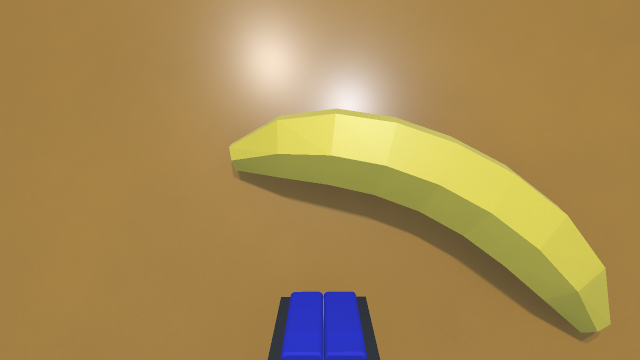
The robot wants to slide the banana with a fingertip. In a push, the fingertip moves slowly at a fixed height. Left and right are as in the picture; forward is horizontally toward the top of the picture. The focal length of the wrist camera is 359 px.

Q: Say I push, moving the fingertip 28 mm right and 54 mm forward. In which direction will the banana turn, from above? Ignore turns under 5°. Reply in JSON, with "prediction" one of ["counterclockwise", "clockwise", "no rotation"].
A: {"prediction": "clockwise"}

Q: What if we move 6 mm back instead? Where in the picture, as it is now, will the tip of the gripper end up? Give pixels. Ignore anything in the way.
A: [323, 354]

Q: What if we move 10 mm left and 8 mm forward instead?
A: [288, 305]
